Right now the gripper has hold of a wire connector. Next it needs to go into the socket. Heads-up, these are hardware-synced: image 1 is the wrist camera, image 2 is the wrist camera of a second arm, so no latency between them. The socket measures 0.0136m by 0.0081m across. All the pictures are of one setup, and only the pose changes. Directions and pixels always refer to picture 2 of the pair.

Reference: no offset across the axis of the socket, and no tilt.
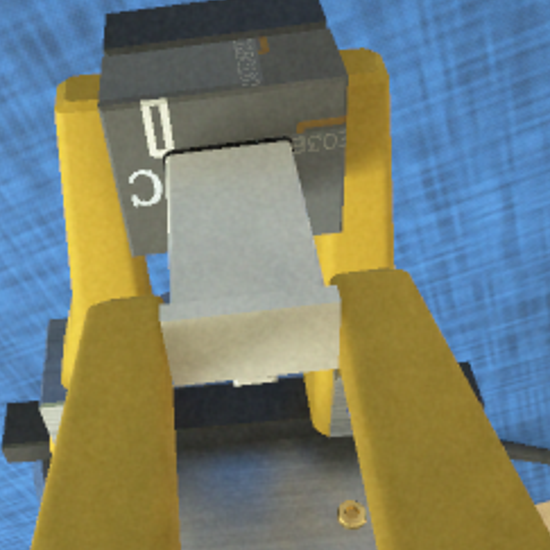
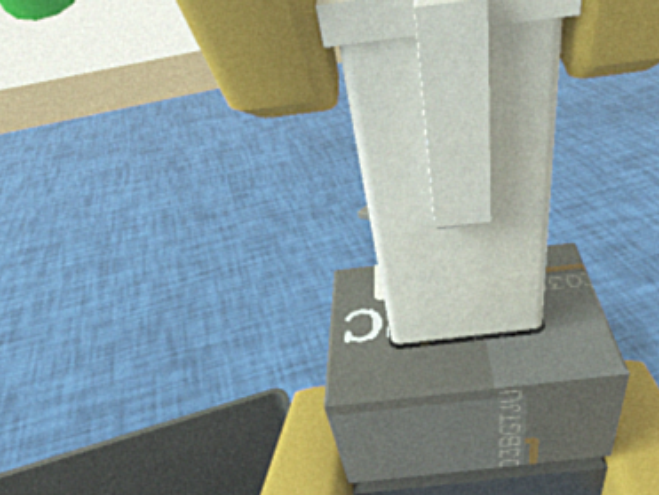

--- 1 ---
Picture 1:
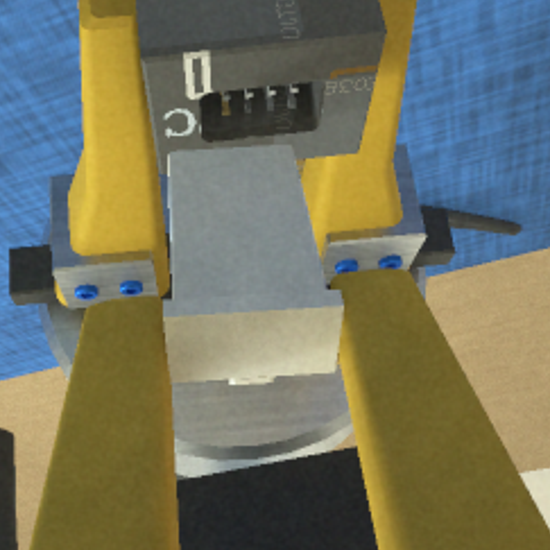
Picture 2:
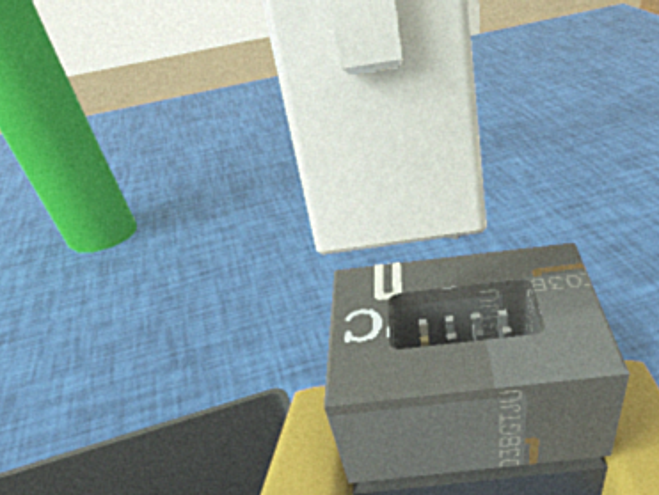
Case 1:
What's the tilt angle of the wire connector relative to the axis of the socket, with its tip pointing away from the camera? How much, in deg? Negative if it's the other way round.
-21
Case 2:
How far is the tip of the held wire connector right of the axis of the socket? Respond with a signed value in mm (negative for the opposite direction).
-4
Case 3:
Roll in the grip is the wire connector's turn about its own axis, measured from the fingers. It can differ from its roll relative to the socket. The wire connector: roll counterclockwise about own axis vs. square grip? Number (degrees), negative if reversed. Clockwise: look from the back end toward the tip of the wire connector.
-4
